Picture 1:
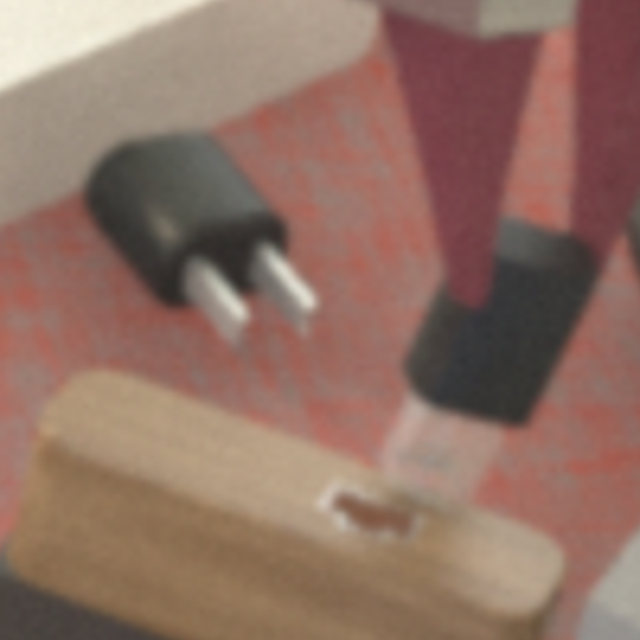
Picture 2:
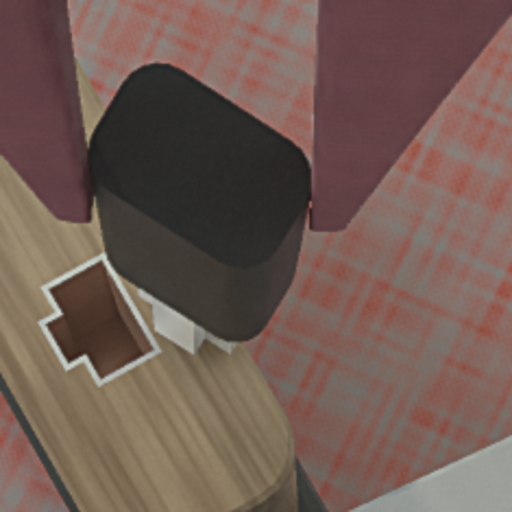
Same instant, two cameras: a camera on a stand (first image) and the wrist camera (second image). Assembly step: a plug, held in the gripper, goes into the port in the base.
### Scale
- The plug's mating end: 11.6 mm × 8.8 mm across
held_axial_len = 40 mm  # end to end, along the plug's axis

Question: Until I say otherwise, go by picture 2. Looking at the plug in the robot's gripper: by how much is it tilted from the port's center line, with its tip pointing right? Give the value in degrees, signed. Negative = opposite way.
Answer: -3
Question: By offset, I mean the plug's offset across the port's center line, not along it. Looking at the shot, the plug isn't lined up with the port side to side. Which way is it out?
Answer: Right
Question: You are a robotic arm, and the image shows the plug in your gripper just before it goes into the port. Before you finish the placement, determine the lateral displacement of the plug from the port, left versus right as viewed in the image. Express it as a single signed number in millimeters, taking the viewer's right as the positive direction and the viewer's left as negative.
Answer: +11.1 mm
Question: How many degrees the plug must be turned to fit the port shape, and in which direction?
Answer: 29° clockwise
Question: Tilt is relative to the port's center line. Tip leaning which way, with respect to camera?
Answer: Away from the camera.
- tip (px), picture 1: (422,484)
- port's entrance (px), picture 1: (372,513)
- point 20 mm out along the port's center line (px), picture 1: (408,384)
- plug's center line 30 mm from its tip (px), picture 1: (508,305)
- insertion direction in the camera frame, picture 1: [-0.20, 0.91, 0.36]
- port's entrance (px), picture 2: (101,319)
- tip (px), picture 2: (200,300)
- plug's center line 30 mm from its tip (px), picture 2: (200,206)
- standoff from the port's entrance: 1.1 mm
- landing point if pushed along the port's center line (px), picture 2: (201,304)
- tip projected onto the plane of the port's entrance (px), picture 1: (420,491)
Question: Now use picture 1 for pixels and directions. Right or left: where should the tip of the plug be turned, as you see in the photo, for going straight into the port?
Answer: right
